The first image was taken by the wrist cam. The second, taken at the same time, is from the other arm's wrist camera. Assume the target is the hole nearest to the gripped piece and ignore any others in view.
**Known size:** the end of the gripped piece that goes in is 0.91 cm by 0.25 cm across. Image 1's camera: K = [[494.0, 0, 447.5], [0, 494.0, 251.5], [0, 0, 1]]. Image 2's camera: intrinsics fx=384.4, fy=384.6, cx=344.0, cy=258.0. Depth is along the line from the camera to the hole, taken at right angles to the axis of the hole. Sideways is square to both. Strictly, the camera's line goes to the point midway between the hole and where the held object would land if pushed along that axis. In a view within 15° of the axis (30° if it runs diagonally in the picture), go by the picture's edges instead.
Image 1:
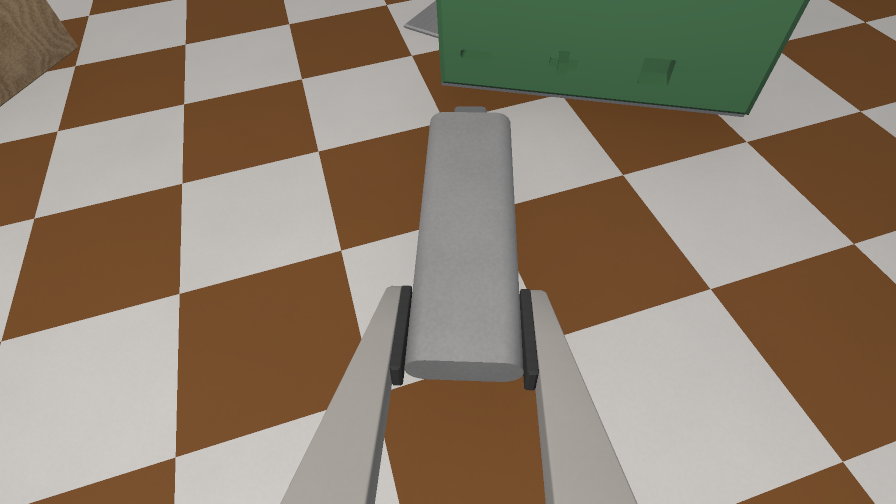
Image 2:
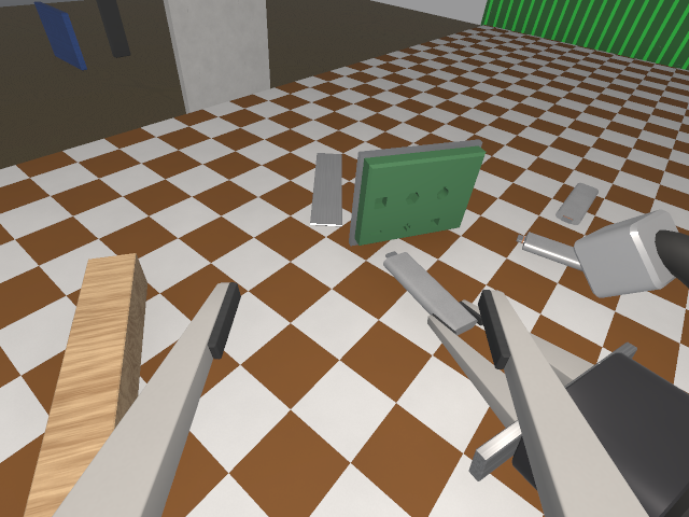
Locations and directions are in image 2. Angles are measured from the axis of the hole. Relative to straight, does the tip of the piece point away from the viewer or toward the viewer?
toward
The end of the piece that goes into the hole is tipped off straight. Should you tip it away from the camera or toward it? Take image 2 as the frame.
away
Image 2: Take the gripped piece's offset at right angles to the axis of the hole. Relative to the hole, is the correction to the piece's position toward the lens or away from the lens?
Toward the lens
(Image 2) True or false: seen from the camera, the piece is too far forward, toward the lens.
False
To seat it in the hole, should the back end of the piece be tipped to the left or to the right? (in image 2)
left
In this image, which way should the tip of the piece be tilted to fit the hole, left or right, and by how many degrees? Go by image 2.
Right, 10 degrees
